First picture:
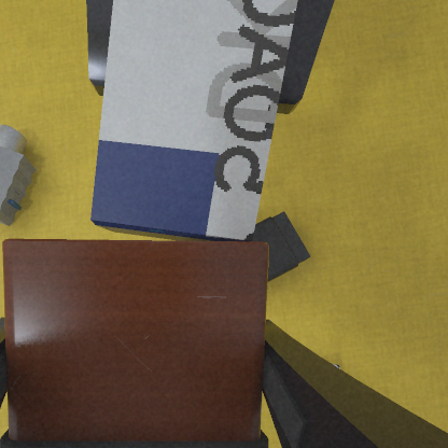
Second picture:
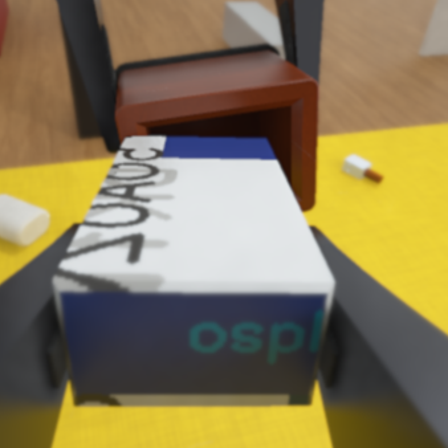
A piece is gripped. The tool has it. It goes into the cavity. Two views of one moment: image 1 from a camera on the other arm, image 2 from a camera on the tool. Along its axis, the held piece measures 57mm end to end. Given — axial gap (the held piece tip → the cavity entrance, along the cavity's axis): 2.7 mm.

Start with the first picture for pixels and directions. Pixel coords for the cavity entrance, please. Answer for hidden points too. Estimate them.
[136, 249]

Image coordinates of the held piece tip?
[171, 237]

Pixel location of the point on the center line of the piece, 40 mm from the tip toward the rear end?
[201, 29]

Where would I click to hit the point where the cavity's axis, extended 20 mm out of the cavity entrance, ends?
[137, 152]

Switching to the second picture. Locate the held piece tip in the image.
[196, 177]

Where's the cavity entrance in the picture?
[225, 164]

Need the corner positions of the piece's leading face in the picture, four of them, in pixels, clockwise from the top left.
[131, 138], [261, 141], [256, 212], [135, 211]

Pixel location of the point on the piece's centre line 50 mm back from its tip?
[194, 317]

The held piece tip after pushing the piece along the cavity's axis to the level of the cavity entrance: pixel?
[194, 172]

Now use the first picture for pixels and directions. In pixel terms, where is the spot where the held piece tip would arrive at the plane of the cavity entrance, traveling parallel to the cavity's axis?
[171, 250]

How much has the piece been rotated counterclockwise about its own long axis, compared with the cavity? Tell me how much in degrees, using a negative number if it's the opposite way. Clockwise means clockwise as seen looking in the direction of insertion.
-8

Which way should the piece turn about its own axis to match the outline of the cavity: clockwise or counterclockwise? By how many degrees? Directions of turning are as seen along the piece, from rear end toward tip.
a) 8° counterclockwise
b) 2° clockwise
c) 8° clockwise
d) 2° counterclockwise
a

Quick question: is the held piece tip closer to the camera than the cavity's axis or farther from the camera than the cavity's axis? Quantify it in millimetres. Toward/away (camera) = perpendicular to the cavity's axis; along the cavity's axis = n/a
farther, 1.1 mm

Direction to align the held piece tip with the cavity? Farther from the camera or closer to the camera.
closer

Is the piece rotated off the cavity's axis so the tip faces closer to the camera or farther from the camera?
farther

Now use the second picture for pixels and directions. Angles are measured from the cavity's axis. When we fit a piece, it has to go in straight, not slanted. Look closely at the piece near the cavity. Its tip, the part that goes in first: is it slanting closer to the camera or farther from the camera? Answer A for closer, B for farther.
B

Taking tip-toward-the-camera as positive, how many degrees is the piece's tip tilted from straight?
-6 degrees
